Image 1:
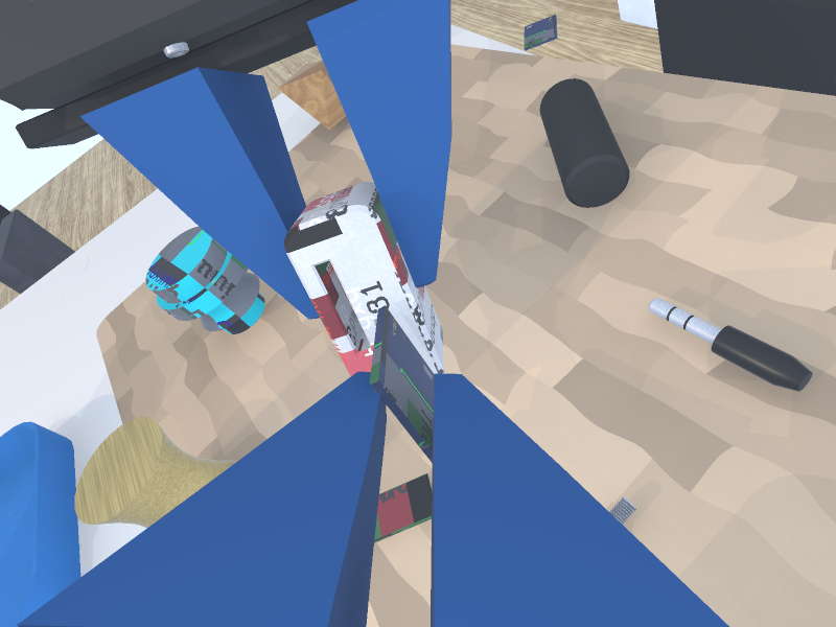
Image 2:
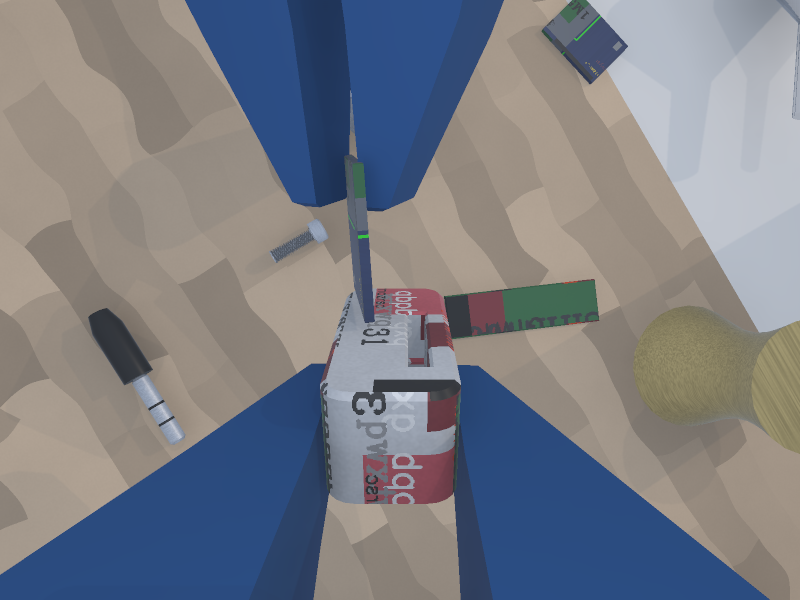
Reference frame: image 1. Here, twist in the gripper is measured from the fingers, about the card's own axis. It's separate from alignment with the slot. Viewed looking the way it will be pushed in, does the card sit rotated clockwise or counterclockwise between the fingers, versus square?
counterclockwise
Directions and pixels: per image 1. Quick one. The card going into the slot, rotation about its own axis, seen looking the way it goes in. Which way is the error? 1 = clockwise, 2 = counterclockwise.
2
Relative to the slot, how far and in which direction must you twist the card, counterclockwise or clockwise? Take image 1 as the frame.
Twist it 10° clockwise.
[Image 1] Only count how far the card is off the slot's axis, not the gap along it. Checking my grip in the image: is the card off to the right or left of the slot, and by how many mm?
Right, 17 mm
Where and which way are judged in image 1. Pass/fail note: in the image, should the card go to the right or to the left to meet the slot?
To the left
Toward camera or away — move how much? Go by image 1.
5 mm toward the camera.
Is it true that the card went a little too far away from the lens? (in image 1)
Yes
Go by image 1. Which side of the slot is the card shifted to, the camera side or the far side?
The far side, 5 mm.
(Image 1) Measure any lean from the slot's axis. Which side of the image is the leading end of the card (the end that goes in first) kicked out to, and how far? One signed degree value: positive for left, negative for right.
2°
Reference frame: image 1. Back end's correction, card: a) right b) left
b
